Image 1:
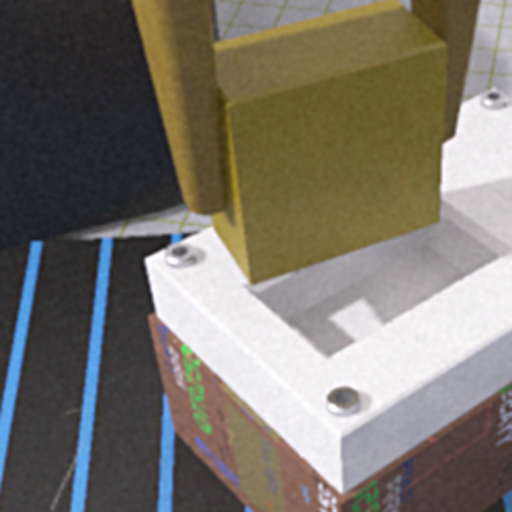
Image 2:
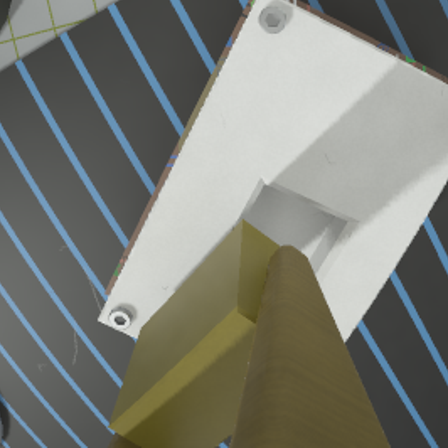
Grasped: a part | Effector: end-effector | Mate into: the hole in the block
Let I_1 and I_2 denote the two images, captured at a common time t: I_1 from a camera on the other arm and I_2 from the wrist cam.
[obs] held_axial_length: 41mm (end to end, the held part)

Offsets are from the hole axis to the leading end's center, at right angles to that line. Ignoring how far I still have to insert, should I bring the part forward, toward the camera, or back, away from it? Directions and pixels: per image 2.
I should bring it forward.
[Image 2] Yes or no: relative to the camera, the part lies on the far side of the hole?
Yes
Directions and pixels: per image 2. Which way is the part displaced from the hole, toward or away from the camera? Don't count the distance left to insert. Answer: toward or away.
away
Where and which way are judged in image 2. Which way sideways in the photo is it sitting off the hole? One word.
left
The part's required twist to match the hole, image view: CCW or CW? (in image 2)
CCW
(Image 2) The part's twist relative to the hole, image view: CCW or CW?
CW
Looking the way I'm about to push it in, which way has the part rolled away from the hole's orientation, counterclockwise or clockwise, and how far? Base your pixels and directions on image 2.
Clockwise, 12.6°.
